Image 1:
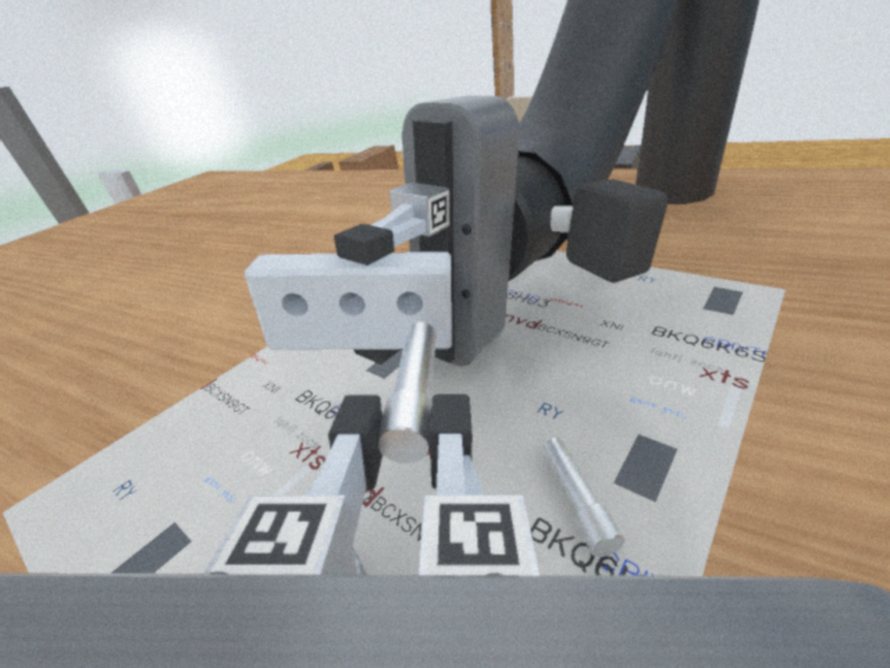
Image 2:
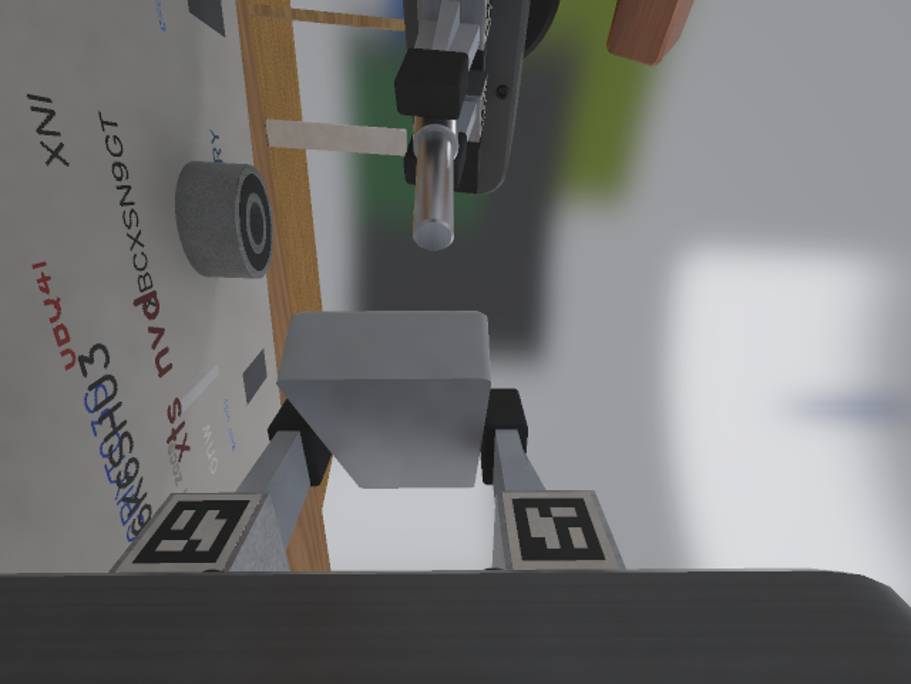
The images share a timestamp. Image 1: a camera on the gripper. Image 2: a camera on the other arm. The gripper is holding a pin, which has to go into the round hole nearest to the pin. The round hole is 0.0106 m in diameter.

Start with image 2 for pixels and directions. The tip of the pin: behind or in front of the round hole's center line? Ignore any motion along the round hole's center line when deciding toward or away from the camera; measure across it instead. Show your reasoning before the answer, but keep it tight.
Image 2: leading end at (433, 237), round hole at (417, 348)
Image 1: leading end at (421, 334), round hole at (409, 303)
Let g be the gap along the axis, d the offset away from image 2's camera, and s the offset to the right in image 2
s ≈ 2.8 mm
In image 2 it looks 27.1 mm out along the axis: 0.86 g - 0.52 d + 0.01 s = 27.1
In image 1 it looks 5.7 mm across the axis (right is positive): -0.96 d - 0.28 s = 5.7
Solving: g = 27.4 mm, d = -6.8 mm
So: in front
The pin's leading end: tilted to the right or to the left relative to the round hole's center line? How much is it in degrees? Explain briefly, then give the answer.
Leading end at (433, 237)
50 mm back along its center line: (436, 120)
If it were straight, that would be at (436, 114)
The difference has a component of 0.4 px to the right
At about 3.33 px/mm, that's 0.4 / 3.33 = 0.1 mm
Its rear end leans asin(0.1 / 50) = 0° that way
So: 0 degrees
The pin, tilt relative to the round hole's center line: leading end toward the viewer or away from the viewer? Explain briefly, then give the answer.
Leading end at (433, 237)
50 mm back along its center line: (436, 120)
If it were straight, that would be at (436, 114)
The difference has a component of 5.4 px away from the viewer
At about 3.26 px/mm, that's 5.4 / 3.26 = 1.7 mm
Its rear end leans asin(1.7 / 50) = 2° that way, so its leading end points toward the viewer
So: toward
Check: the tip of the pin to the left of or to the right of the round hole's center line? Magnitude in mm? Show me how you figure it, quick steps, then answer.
Leading end at (433, 237), round hole at (417, 348)
Gap along the axis ≈ 27.5 mm
Pushed straight in, it lands at (431, 332)
Its miss has a component of 12.9 px to the right
Scale that way ≈ 4.61 px/mm
Offset = 12.9 / 4.61 = 2.8 mm
So: right, 2.8 mm
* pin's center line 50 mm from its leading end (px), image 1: (403, 445)
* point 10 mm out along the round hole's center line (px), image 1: (407, 316)
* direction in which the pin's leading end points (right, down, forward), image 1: [0.05, -0.58, 0.81]
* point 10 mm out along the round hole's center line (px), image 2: (419, 311)
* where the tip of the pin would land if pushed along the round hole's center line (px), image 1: (425, 295)
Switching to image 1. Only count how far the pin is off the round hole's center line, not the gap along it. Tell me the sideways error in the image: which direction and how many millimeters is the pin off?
Right, 5.8 mm
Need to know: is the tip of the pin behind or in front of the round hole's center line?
in front
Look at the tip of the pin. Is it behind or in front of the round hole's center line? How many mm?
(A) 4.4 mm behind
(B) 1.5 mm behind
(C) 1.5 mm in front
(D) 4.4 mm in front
D
